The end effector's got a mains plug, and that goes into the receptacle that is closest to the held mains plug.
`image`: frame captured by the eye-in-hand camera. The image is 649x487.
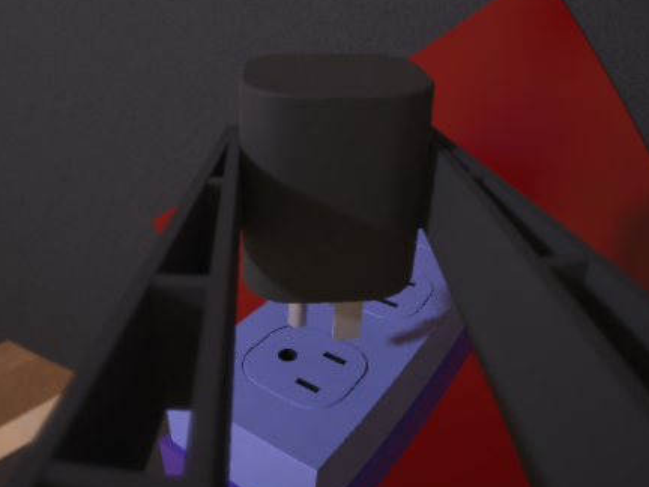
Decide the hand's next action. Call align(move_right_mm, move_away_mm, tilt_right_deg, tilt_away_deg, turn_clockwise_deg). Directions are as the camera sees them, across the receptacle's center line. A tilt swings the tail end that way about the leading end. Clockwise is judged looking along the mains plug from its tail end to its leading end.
align(-3.2, 2.3, 0, 0, 39)

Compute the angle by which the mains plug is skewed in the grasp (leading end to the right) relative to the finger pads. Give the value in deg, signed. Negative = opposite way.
0

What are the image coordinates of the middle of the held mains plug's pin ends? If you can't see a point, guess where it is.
(321, 322)

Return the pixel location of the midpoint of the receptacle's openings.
(305, 363)

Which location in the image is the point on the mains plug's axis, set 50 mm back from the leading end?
(332, 138)

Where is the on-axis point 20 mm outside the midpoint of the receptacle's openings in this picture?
(309, 308)

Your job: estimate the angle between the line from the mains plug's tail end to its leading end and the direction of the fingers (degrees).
90°

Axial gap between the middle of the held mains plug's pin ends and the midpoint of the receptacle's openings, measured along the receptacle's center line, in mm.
17.6 mm

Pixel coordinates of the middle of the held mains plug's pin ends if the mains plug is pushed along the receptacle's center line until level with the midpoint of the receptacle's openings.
(317, 370)

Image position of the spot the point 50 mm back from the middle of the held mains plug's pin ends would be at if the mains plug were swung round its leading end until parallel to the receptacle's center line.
(332, 138)
